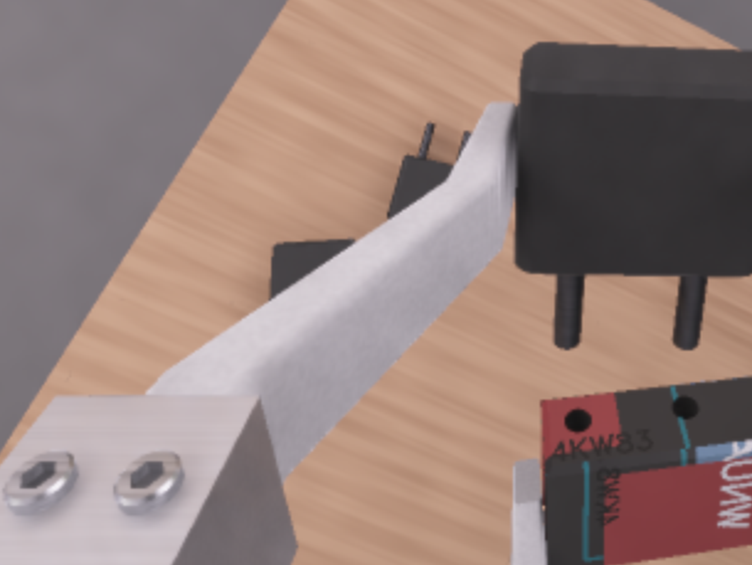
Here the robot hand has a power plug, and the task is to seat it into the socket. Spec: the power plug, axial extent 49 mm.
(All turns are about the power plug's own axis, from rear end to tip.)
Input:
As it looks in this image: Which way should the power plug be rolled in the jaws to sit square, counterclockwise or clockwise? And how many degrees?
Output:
Clockwise, 4°
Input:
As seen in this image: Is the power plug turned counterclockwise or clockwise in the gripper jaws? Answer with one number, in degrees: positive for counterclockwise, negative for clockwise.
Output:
4
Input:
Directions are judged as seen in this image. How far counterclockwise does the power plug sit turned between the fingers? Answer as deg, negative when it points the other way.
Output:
4
